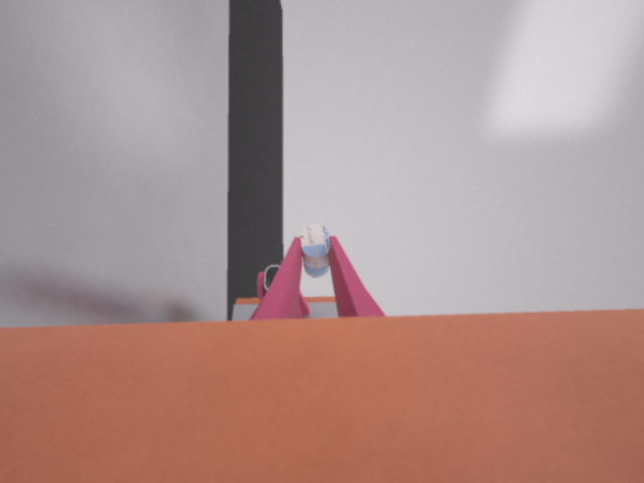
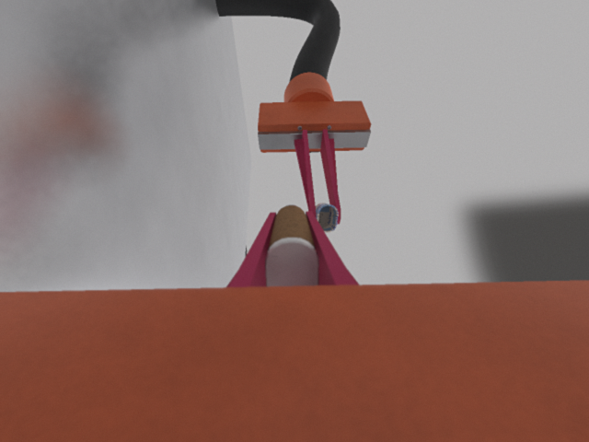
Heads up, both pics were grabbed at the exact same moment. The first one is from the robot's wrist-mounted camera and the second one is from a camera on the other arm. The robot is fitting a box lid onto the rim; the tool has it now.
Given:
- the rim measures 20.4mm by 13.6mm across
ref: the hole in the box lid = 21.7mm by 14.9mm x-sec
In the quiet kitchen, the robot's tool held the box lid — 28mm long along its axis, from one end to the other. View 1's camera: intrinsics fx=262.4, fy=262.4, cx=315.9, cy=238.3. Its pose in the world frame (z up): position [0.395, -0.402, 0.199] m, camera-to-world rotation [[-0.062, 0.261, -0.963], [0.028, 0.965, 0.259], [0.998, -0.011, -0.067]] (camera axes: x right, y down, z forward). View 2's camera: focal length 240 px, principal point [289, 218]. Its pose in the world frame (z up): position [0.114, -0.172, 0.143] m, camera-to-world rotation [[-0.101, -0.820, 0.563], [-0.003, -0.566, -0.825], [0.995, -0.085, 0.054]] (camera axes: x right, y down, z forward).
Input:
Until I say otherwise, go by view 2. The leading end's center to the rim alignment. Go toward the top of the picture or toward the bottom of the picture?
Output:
Up
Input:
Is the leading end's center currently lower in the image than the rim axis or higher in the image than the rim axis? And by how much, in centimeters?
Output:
Lower, 0.49 cm
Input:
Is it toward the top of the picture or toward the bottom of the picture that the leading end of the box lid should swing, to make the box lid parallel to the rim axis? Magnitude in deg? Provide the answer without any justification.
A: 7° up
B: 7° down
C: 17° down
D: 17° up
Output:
B
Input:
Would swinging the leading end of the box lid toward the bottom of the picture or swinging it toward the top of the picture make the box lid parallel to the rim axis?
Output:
Down
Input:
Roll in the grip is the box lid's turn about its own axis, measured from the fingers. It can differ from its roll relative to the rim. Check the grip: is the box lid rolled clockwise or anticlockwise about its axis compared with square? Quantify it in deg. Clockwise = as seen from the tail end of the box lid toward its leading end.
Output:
Anticlockwise, 6°
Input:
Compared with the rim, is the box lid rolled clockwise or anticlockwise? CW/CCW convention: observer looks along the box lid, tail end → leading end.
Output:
Anticlockwise
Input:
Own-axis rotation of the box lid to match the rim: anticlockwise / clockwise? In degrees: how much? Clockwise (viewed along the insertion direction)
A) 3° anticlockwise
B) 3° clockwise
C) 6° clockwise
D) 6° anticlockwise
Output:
C
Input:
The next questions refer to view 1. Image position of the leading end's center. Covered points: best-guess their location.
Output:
[315, 262]
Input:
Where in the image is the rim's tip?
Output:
[273, 278]
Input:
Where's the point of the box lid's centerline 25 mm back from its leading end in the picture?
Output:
[315, 242]
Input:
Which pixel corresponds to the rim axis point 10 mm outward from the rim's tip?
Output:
[271, 273]
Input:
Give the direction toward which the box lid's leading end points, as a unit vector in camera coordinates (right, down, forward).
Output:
[0.01, 0.56, 0.83]
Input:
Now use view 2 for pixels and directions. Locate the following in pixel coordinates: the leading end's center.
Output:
[327, 218]
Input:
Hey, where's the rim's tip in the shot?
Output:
[291, 217]
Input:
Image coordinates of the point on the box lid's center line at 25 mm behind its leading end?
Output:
[323, 215]
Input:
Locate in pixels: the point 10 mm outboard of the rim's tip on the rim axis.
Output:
[291, 214]
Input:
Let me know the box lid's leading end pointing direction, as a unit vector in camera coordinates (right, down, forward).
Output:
[0.01, 0.12, -0.99]
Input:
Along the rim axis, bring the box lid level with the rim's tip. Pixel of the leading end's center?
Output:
[330, 223]
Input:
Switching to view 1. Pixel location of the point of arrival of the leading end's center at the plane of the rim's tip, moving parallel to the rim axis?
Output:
[315, 269]
